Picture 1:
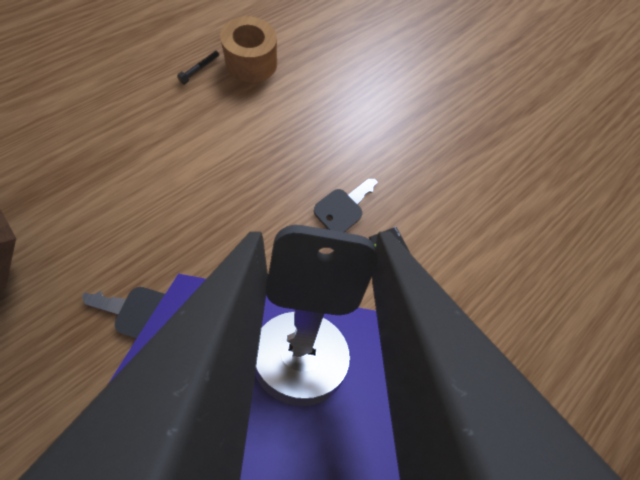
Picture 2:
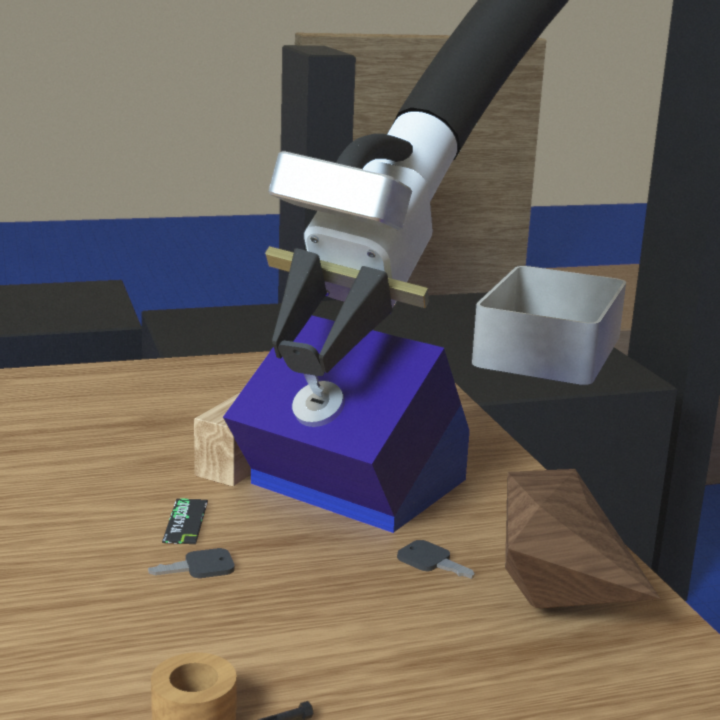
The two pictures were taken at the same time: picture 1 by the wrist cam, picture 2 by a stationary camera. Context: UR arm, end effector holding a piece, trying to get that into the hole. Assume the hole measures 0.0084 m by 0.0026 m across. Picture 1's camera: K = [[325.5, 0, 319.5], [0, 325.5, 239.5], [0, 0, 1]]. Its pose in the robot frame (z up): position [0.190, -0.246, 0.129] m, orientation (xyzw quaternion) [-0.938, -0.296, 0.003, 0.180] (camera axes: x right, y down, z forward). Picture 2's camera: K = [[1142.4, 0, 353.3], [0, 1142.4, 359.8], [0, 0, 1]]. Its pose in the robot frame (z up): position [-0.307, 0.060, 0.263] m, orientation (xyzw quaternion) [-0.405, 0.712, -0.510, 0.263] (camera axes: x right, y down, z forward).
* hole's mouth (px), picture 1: (302, 349)
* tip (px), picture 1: (296, 353)
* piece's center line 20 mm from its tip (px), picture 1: (309, 307)
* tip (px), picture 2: (321, 395)
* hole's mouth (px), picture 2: (317, 401)
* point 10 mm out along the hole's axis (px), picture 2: (312, 389)
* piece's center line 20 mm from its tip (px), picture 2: (309, 372)
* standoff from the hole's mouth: 2.0 mm
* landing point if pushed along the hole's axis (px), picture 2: (322, 397)
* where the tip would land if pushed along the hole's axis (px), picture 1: (295, 357)

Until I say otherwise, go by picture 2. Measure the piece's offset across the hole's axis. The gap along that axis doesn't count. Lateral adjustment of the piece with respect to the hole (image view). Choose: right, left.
Left

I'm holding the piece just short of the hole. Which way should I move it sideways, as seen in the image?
Left.

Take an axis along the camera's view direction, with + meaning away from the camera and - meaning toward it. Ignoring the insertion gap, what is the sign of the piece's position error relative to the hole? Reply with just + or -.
+

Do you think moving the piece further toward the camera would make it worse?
No

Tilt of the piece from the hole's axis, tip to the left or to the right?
right

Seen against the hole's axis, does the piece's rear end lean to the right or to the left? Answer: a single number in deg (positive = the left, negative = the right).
2.4

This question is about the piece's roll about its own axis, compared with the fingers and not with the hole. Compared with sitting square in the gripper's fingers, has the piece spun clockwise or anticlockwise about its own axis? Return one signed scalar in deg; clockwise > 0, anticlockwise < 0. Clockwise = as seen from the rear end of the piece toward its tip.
-0.1

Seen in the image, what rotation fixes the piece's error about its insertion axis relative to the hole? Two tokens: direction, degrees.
clockwise 5.0

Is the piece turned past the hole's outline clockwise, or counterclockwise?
counterclockwise

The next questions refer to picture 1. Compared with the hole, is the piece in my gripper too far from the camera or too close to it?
It's too close to the camera.

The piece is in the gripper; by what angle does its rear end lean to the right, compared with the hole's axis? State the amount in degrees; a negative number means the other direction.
1.9

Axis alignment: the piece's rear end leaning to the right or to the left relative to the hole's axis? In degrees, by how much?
right, 1.9 degrees
